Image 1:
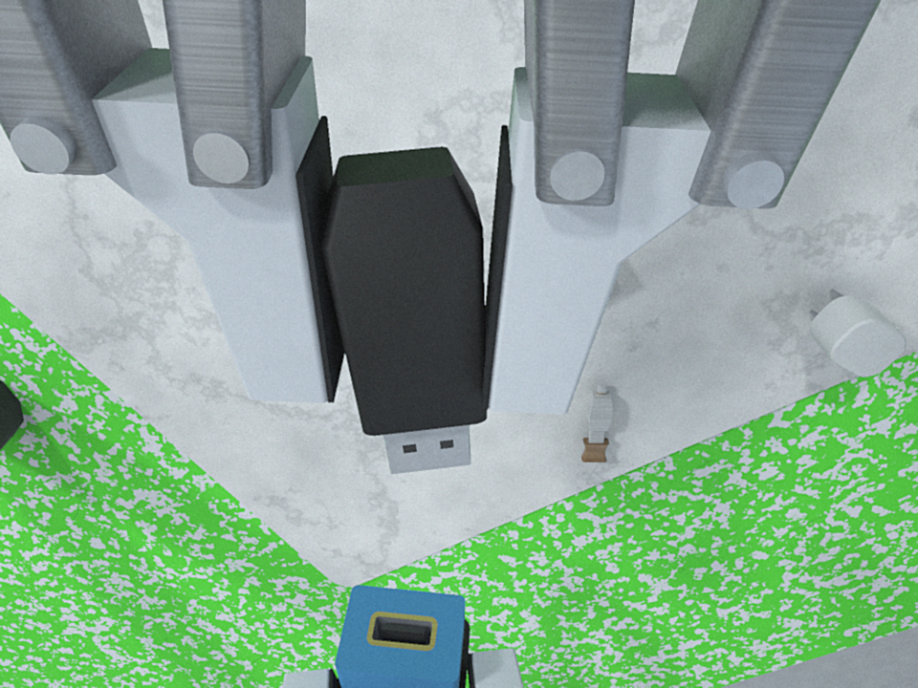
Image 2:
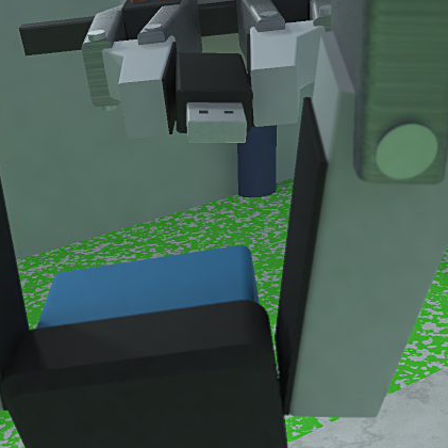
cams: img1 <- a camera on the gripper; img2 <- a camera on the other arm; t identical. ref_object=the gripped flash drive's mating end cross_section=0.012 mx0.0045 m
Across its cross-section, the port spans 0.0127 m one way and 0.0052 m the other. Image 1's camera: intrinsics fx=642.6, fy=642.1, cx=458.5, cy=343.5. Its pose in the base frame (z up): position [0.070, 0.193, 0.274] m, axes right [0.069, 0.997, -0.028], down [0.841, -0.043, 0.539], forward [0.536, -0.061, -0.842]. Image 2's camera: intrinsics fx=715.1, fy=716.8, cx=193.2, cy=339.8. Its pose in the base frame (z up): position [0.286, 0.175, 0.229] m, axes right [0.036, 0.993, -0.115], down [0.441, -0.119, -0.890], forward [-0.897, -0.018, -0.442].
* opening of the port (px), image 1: [402, 630]
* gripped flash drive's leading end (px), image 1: [430, 458]
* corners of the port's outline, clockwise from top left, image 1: [376, 616], [432, 621], [429, 646], [371, 639]
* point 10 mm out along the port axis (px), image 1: [400, 610]
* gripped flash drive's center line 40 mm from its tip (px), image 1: [402, 231]
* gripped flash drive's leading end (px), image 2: [217, 132]
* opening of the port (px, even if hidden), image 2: [163, 317]
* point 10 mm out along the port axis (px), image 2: [168, 278]
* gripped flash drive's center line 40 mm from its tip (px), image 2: [208, 75]
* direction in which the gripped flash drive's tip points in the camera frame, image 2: [0.03, 0.59, -0.81]
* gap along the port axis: 63.4 mm
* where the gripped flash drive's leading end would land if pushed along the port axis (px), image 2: [215, 307]
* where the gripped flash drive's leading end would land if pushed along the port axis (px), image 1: [434, 636]
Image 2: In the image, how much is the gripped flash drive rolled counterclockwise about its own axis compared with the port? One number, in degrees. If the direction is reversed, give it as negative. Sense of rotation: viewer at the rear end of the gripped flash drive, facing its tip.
12
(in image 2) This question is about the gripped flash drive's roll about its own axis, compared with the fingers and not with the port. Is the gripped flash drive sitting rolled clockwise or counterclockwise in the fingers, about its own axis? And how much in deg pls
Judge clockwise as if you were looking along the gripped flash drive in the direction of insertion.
counterclockwise, 8°
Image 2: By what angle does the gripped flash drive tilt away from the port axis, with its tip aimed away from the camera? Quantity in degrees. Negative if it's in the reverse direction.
-1
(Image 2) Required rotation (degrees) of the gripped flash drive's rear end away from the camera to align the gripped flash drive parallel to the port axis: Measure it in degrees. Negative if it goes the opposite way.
-1
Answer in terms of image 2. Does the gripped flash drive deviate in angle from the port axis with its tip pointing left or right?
right
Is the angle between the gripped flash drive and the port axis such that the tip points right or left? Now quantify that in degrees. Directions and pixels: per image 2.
right, 3°
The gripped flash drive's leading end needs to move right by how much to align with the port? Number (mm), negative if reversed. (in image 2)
-6.9
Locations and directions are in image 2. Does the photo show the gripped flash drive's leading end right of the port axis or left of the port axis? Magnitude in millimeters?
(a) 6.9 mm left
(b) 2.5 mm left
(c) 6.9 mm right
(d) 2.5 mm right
c
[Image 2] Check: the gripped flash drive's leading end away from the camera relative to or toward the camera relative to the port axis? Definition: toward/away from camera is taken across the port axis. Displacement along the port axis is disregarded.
toward
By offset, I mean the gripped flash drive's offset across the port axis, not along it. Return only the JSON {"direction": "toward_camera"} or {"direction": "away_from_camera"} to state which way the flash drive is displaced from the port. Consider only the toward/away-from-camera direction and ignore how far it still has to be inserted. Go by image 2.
{"direction": "toward_camera"}
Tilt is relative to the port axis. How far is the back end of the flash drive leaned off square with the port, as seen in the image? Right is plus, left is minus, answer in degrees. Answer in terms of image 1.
-3°
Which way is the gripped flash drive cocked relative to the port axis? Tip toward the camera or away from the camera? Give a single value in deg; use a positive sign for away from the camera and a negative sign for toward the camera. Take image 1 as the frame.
-1
